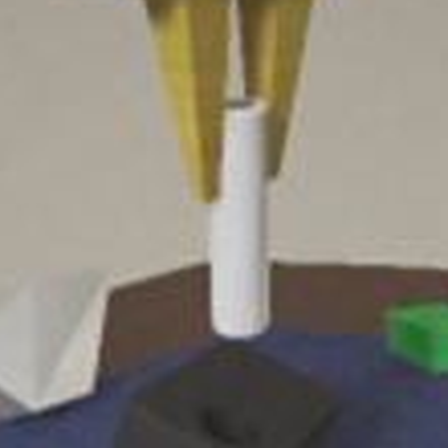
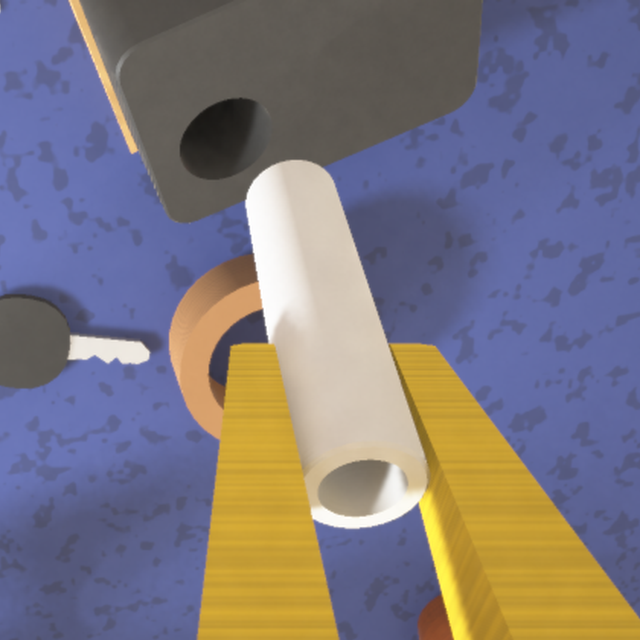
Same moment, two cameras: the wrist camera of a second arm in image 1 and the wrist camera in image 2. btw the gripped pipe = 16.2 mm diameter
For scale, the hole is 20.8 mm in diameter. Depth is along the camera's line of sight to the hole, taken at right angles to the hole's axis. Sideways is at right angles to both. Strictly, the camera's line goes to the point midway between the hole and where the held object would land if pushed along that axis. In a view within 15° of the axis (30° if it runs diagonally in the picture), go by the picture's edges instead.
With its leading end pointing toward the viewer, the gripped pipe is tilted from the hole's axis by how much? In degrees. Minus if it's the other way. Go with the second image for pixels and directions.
-18
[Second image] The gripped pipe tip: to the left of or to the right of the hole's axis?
Right
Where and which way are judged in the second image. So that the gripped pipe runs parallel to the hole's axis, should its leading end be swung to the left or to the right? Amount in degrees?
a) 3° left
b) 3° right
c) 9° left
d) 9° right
c
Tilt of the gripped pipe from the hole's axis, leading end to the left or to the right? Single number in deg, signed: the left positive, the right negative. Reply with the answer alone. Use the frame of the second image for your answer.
-9
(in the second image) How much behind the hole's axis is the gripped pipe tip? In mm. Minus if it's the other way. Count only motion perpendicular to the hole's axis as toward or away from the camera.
-8.2
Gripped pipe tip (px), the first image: (240, 323)
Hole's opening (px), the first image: (228, 426)
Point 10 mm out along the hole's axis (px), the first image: (239, 399)
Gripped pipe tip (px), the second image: (291, 200)
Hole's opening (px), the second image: (226, 140)
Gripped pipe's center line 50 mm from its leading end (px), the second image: (338, 392)
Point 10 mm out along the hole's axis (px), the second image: (242, 170)
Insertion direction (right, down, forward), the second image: [-0.28, -0.77, 0.58]
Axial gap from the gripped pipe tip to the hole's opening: 30.9 mm
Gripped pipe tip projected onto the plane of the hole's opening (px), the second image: (233, 100)
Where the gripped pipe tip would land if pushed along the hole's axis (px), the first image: (209, 408)
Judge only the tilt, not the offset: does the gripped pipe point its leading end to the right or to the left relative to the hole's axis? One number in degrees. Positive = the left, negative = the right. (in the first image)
-18
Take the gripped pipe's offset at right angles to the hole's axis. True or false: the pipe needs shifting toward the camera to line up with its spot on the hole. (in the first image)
True
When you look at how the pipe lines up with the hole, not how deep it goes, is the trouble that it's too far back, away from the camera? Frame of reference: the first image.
Yes
